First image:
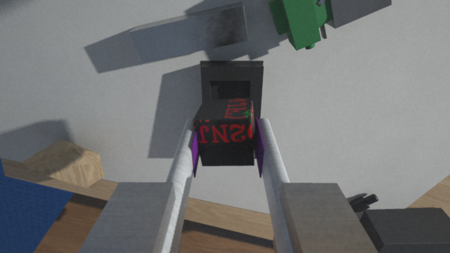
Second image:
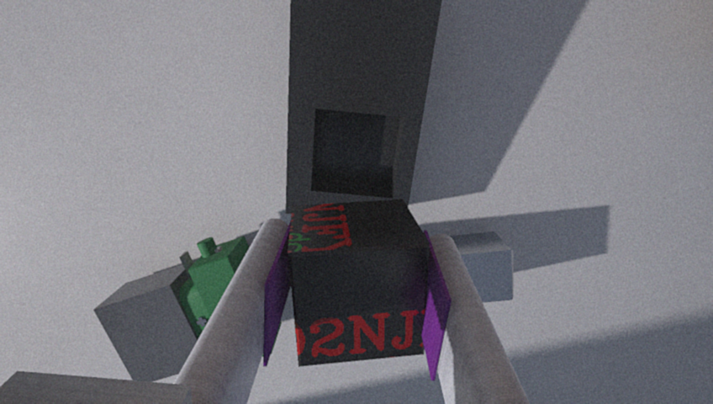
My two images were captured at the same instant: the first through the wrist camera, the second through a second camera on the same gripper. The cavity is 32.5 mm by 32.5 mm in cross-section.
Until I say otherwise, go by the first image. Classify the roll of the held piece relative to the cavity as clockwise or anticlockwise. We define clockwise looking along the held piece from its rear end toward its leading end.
anticlockwise

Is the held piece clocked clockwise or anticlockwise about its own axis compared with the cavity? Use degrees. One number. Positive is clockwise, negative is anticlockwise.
-6

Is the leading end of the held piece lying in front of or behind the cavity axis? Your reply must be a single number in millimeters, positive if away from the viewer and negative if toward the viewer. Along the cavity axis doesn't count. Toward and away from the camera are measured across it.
-6.6

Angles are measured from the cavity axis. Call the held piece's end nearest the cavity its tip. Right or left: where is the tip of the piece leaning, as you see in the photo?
right

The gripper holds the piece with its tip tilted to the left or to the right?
The tip is tilted to the right.

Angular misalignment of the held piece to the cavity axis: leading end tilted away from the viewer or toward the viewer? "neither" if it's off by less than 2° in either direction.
toward

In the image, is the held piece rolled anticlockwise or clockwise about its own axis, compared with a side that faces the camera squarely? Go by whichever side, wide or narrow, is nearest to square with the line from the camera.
anticlockwise

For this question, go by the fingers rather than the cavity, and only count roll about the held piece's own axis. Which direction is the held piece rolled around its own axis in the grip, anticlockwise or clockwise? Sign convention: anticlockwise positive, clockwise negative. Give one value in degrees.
7

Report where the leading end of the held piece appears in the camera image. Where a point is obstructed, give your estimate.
[230, 120]

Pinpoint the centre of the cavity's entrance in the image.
[229, 100]

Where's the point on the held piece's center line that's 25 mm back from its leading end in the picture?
[224, 144]

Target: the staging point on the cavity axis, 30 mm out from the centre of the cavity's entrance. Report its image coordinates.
[230, 114]

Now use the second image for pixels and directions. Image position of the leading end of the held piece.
[349, 250]

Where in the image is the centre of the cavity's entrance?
[355, 155]

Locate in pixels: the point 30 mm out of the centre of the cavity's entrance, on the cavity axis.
[354, 186]

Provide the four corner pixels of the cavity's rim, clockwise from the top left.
[315, 108], [404, 117], [393, 198], [310, 190]

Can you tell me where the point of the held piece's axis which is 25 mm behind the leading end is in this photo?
[361, 308]

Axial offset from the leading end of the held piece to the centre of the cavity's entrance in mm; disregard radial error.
56.8 mm

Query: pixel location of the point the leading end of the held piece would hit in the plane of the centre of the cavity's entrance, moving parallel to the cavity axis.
[354, 171]

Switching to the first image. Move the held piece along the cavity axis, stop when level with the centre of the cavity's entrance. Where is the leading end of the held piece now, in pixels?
[229, 92]

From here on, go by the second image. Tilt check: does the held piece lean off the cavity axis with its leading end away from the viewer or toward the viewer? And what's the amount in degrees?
away, 4°
